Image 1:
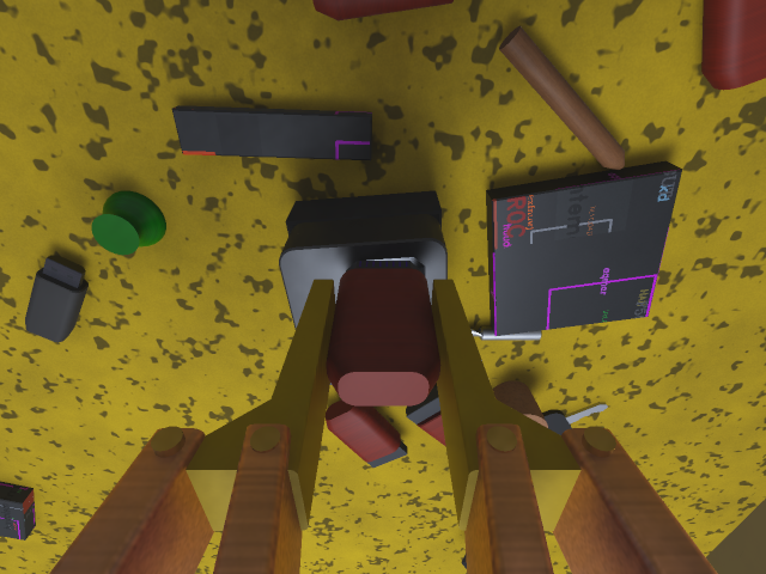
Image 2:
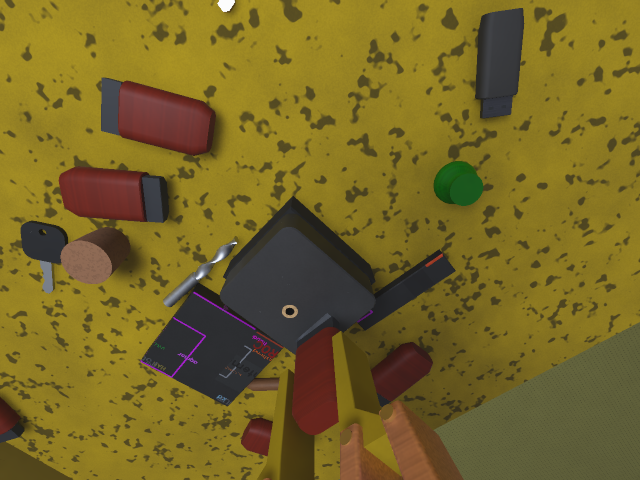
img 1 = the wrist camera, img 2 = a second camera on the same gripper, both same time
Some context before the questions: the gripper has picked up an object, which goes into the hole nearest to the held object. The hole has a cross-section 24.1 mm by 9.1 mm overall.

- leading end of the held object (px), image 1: (383, 272)
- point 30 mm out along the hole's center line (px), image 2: (317, 376)

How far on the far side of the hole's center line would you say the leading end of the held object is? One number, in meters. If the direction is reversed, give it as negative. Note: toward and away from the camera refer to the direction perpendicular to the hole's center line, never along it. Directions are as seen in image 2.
0.000
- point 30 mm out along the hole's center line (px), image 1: (389, 329)
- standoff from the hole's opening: 0.002 m
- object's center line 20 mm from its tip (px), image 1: (383, 309)
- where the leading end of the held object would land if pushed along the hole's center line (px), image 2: (320, 331)

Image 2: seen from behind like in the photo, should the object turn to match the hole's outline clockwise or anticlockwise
anticlockwise
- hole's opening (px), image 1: (388, 271)
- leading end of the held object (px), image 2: (320, 333)
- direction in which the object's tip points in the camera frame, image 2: [-0.02, -0.40, 0.92]
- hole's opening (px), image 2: (317, 332)
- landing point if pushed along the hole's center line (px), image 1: (383, 269)
